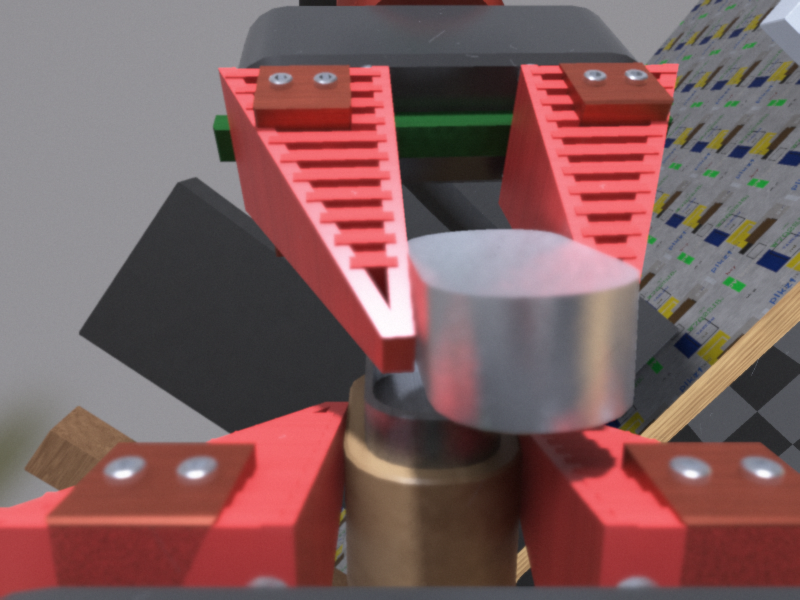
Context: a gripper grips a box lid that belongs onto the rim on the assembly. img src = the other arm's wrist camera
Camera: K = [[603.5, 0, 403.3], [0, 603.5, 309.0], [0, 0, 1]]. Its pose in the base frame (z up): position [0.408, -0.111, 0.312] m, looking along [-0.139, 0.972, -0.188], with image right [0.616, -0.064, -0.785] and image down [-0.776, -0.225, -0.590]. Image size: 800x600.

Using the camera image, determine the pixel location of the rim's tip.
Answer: [426, 368]

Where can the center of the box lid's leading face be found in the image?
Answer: [503, 358]

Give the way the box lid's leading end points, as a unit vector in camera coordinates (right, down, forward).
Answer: [0.05, 0.96, 0.27]

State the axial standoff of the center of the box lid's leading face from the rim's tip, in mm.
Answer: 8.7

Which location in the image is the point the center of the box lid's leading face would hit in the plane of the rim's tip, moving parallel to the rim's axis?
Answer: [501, 412]

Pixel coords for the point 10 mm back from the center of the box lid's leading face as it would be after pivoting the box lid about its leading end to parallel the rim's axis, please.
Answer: [505, 293]

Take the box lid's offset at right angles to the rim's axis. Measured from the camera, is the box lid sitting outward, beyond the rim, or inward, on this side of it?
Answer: Inward

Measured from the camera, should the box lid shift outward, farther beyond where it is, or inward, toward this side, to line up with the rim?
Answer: Outward

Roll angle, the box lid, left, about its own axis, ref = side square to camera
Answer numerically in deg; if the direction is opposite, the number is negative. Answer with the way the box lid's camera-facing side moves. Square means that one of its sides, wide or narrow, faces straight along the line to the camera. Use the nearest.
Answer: -14

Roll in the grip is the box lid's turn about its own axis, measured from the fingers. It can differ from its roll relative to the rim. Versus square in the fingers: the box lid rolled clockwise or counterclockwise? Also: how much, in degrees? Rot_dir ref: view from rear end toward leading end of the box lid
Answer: 0 deg

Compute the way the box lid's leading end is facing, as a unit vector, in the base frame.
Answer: [-0.75, 0.04, -0.66]

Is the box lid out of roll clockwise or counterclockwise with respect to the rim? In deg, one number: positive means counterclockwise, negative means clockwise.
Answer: 2

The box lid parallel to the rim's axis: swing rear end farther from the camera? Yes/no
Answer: Yes

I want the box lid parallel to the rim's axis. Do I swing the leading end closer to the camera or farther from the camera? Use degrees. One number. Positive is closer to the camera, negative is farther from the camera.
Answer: 2

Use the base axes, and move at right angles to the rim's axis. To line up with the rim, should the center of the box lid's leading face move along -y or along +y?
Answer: +y

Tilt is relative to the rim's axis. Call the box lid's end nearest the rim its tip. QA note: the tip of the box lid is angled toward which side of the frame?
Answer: Right

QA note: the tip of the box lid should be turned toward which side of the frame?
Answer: Left

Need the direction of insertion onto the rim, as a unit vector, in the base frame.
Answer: [-0.79, 0.01, -0.62]
